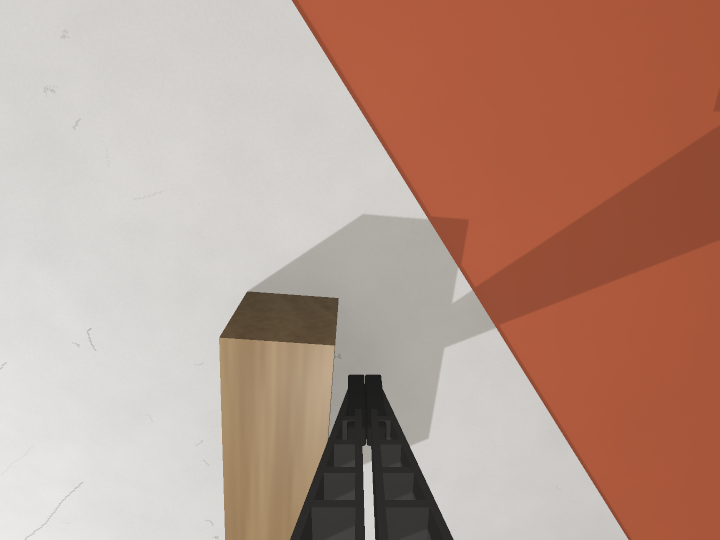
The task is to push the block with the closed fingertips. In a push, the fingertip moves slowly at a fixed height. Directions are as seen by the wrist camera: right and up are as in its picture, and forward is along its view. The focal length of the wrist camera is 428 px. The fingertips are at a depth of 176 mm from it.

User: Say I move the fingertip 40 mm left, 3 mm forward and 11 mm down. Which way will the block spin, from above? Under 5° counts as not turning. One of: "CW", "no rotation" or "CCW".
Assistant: CCW
